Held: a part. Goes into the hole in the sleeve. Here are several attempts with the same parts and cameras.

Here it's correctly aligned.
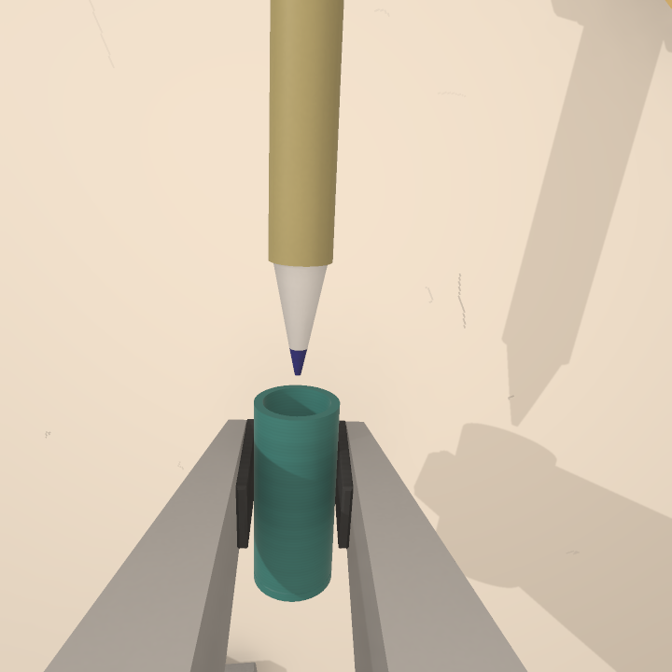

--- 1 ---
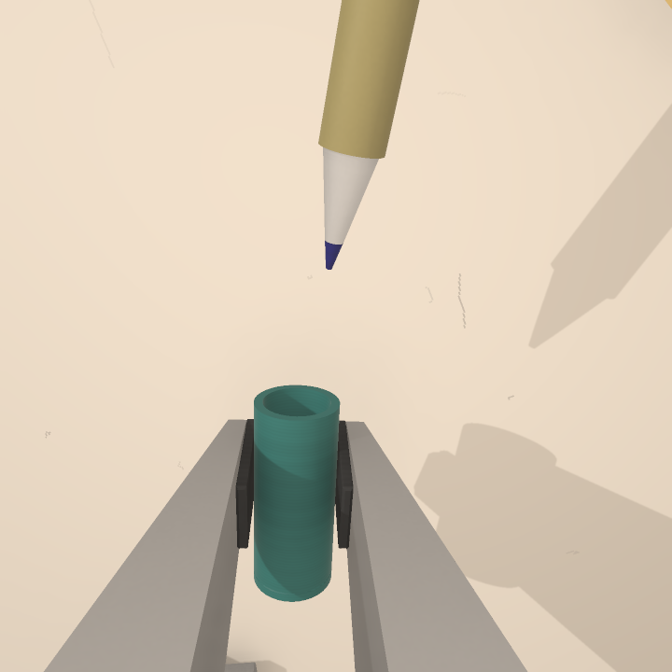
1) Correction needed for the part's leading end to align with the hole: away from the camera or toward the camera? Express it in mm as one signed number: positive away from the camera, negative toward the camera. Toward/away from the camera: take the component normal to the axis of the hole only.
-4
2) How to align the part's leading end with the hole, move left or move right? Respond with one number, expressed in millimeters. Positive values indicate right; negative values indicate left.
-5
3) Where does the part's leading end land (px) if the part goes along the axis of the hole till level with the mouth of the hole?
(323, 393)
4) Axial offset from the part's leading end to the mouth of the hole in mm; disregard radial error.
23 mm

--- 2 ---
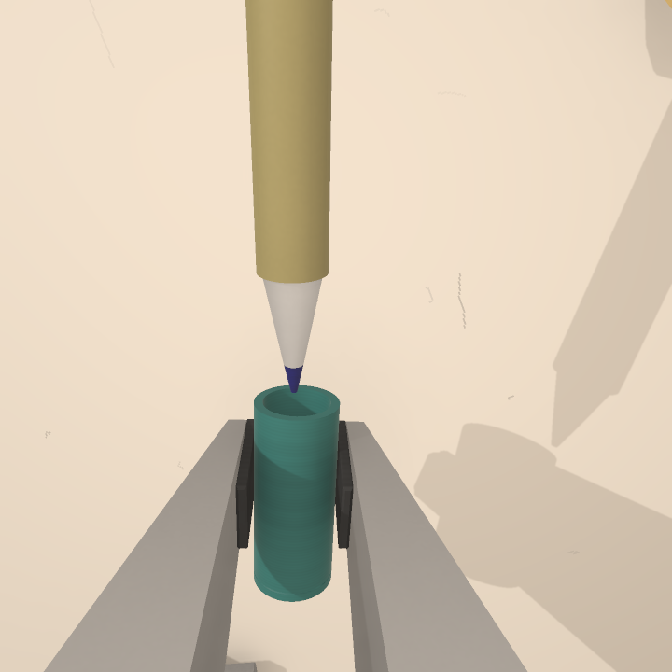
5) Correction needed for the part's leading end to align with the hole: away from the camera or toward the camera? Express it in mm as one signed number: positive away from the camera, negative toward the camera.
8
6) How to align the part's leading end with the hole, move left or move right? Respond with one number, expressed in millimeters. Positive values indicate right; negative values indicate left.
1
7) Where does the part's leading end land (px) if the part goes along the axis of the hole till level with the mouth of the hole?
(293, 421)
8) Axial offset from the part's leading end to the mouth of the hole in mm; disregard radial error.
5 mm

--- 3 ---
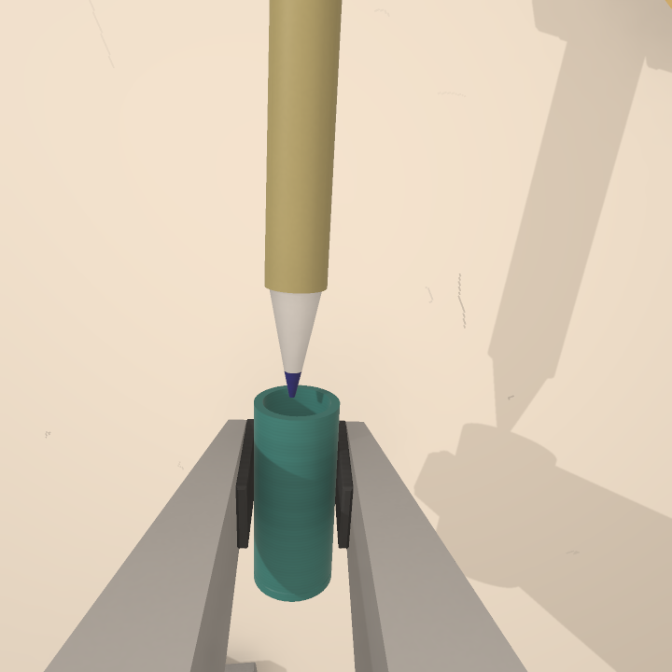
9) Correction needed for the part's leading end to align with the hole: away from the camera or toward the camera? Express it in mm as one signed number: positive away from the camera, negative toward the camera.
-1
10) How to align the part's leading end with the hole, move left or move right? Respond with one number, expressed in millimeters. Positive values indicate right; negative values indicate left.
1
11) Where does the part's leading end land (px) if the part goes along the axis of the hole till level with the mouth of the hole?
(292, 398)
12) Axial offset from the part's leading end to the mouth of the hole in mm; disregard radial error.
0 mm

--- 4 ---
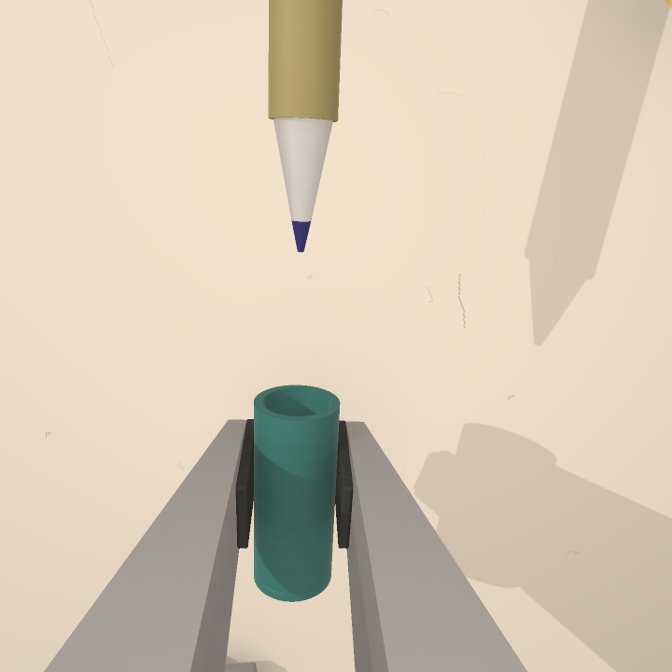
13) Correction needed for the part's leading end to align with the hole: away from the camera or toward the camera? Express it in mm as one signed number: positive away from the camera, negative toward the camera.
0
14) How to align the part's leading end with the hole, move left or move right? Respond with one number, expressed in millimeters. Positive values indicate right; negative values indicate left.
0
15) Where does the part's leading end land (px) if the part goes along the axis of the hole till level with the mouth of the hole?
(296, 401)
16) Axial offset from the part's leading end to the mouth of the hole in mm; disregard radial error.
27 mm

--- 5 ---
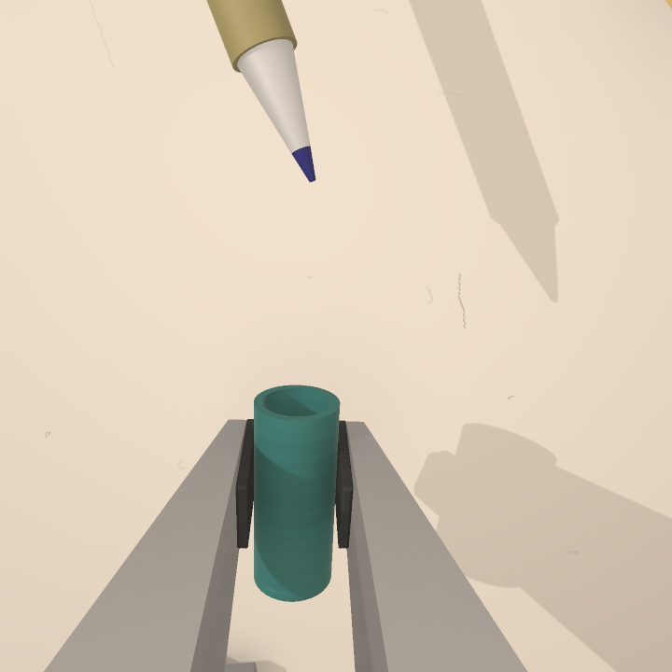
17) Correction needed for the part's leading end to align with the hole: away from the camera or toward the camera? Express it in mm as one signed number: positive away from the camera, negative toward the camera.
0
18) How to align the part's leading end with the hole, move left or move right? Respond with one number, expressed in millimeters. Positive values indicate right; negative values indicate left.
-2
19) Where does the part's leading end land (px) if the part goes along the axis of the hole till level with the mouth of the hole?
(306, 401)
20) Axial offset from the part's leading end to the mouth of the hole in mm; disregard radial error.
38 mm

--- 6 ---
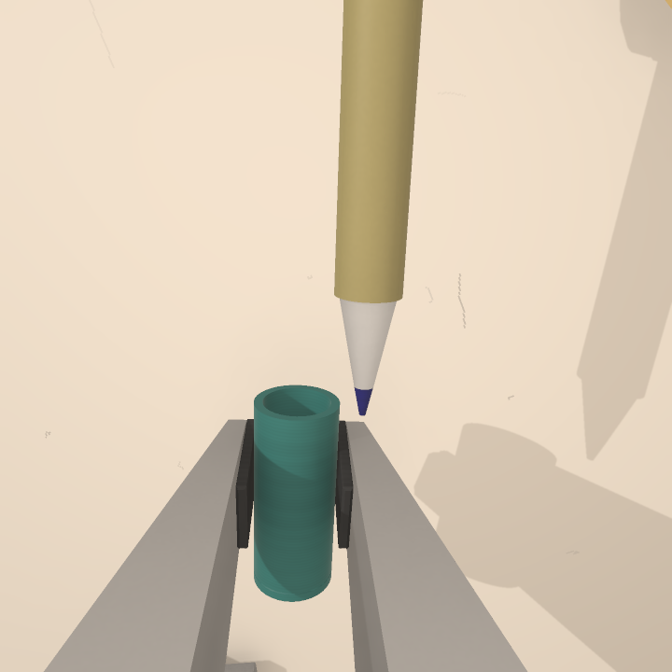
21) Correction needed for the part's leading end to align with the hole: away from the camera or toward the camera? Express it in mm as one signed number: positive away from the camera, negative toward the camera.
7
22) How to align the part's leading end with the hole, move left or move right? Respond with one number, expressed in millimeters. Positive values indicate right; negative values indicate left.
-11
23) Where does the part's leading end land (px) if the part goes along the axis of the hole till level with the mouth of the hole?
(361, 422)
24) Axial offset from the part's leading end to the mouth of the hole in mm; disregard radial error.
1 mm

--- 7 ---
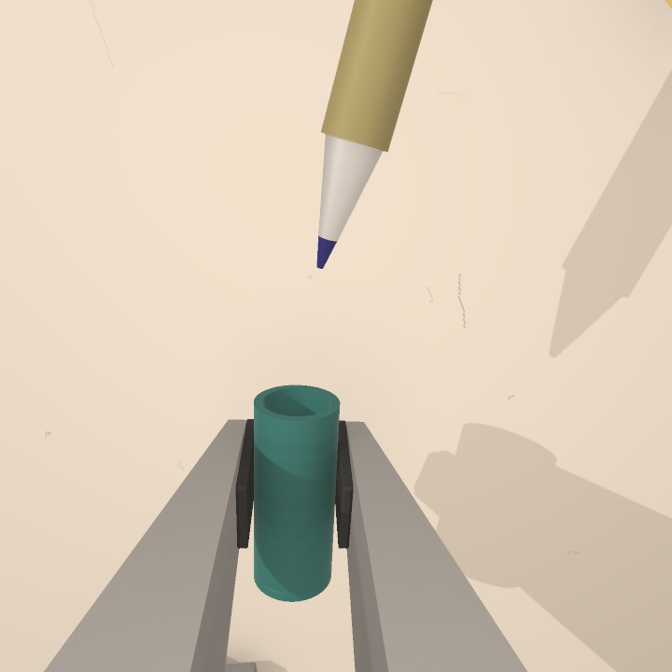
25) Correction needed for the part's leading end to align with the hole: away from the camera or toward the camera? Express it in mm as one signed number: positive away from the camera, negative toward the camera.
1
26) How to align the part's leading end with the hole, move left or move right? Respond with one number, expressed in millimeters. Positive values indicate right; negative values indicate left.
-3
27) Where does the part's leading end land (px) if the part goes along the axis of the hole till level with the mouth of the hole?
(314, 404)
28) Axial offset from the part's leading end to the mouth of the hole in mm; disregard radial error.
24 mm
